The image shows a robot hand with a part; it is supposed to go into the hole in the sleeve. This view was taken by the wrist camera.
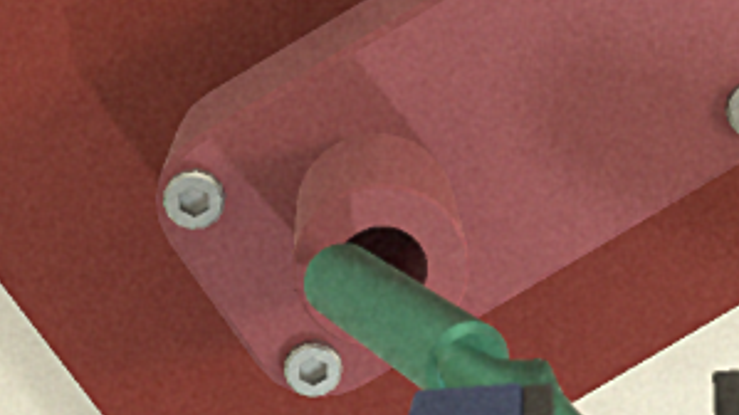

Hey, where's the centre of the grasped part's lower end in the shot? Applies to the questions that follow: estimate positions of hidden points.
(337, 278)

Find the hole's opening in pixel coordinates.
(382, 269)

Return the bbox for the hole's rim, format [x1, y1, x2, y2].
[335, 225, 427, 312]

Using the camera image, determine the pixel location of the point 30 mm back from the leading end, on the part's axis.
(470, 367)

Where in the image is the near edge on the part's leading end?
(335, 249)

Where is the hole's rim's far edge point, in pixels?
(383, 312)

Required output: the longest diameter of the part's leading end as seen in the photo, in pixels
61 px

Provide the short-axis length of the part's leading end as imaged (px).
55 px

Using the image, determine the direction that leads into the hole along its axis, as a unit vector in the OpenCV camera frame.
[-0.16, -0.31, 0.94]

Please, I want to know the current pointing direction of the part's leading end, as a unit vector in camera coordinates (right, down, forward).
[-0.49, -0.22, 0.84]

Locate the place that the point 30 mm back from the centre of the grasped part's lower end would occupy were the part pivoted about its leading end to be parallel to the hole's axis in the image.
(338, 405)

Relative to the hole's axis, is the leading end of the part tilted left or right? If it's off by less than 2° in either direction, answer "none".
left

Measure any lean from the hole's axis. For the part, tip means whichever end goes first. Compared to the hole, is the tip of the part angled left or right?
Left.

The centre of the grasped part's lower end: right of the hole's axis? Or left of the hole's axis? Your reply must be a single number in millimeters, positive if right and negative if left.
-4.3

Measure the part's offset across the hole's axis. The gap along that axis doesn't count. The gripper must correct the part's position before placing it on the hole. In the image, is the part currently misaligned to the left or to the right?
To the left

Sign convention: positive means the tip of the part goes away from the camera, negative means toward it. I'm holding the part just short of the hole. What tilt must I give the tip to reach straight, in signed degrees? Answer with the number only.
-4

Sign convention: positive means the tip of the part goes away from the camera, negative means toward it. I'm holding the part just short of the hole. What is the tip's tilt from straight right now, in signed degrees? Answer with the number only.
4

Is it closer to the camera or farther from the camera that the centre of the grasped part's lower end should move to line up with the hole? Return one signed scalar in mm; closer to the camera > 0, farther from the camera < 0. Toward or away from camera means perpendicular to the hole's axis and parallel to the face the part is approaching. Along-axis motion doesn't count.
-0.8
